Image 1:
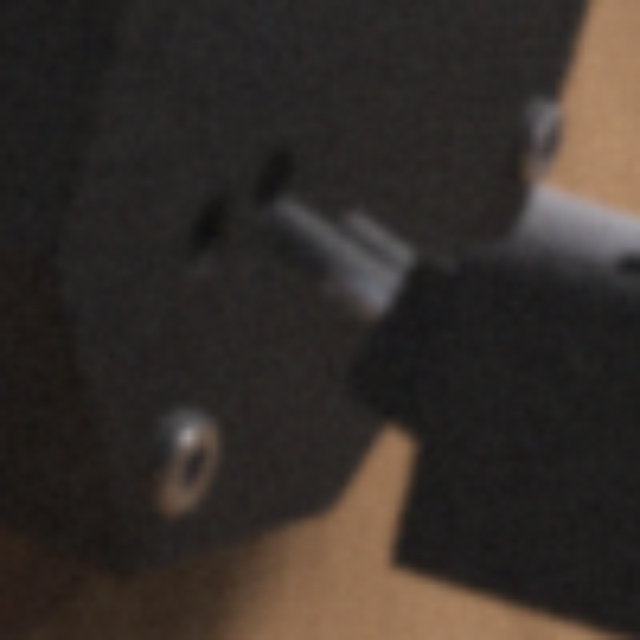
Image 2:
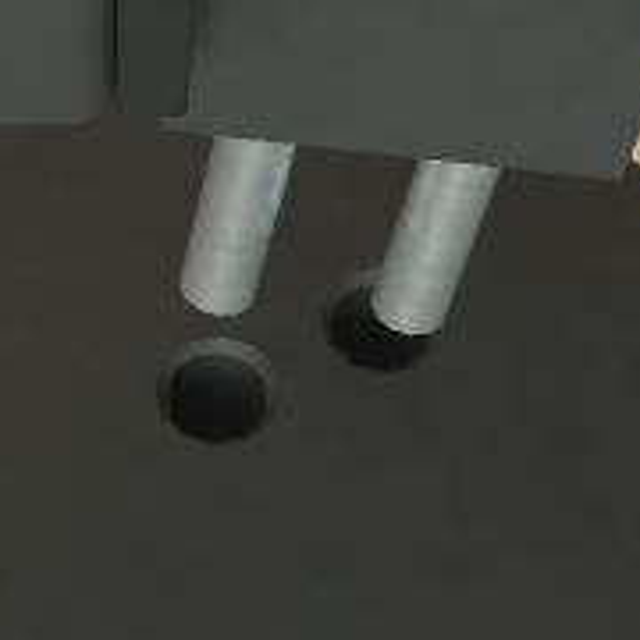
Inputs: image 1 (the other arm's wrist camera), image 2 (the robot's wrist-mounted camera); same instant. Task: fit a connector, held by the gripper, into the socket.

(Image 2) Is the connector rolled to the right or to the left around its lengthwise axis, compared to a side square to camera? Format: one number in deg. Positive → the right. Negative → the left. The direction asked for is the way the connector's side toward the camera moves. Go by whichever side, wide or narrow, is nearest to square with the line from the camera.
16
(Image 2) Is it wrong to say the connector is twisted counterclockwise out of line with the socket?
Yes
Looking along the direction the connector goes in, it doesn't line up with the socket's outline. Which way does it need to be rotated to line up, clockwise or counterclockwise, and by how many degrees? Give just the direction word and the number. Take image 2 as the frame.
counterclockwise 26
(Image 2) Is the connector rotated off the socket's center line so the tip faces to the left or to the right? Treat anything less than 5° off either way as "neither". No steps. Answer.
Left
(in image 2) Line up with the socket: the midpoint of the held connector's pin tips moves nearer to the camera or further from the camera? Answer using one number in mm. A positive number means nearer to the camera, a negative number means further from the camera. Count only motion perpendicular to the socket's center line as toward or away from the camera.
0
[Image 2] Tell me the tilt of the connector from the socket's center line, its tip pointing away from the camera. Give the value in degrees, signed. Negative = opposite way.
-14
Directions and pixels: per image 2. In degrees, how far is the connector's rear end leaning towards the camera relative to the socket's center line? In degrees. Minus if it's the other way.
-14
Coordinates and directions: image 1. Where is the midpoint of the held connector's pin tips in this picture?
(311, 229)
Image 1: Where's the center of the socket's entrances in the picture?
(242, 209)
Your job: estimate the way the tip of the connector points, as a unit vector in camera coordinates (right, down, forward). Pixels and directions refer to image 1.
[-0.70, -0.51, 0.50]
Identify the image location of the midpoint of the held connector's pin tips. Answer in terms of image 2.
(313, 297)
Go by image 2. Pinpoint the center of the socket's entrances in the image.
(300, 355)
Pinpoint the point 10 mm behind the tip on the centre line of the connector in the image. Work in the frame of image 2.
(375, 97)
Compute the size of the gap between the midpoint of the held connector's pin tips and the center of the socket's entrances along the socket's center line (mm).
5 mm
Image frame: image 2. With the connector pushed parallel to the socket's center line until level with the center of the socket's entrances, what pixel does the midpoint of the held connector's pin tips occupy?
(302, 361)
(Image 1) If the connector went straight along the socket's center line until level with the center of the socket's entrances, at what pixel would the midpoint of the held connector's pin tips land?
(243, 204)
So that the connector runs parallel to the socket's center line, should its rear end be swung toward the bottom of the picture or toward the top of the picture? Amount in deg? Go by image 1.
Up, 13°
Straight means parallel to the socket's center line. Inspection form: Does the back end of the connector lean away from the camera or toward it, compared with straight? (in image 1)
The back end leans 7° toward the camera.
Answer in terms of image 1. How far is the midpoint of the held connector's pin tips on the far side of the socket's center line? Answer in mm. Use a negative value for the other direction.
0
